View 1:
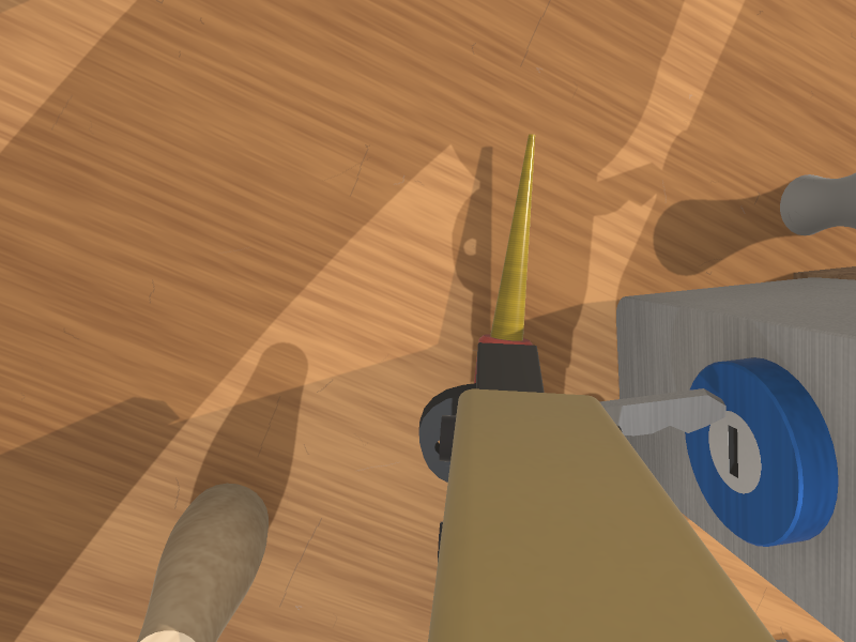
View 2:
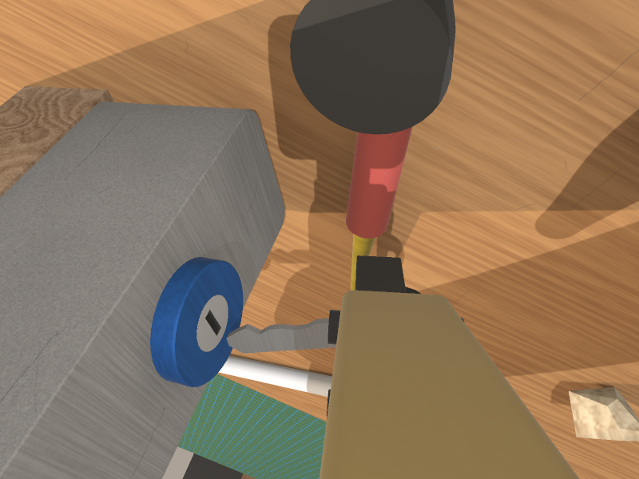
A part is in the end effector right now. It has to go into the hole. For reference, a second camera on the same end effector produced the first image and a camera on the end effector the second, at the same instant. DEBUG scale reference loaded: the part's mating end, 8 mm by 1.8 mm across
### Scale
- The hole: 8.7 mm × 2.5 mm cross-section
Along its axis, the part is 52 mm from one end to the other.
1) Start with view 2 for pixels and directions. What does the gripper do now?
Tilt the part's rear end 15° toward the bottom of the picture, pivoting on its tip. Roll it 22° counterclockwise, as seen from its rear end. Shift the part 3.1 mm toward the top of the picture and 7.2 mm to the near side. Then slide it straight in.
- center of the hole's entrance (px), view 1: (733, 451)
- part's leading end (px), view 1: (723, 408)
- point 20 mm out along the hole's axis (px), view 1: (622, 466)
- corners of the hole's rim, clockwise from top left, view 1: (728, 424), (737, 429), (738, 478), (729, 473)
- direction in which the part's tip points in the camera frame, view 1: [0.98, -0.15, -0.14]
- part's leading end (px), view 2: (228, 339)
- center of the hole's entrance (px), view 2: (213, 323)
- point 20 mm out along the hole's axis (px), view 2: (288, 339)
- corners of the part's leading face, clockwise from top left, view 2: (228, 333), (231, 341), (229, 345), (226, 338)
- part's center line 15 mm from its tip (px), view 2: (284, 335)
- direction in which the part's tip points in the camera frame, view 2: [-0.97, 0.11, 0.21]
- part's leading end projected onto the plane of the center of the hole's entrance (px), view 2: (223, 338)
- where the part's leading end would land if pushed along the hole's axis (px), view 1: (732, 406)
